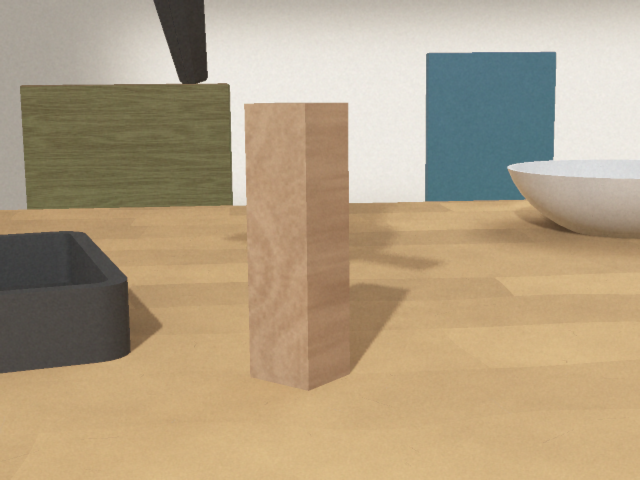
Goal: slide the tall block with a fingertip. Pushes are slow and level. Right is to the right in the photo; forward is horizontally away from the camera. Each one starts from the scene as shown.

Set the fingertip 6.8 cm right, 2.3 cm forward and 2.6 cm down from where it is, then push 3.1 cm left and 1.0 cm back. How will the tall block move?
It starts to tip over.

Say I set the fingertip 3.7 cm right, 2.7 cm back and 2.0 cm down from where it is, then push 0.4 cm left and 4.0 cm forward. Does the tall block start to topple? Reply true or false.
true

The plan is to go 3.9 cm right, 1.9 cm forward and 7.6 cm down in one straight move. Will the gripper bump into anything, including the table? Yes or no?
Yes

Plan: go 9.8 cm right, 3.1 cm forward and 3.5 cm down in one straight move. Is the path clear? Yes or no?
No

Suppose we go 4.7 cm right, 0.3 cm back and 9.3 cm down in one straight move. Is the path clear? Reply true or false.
false
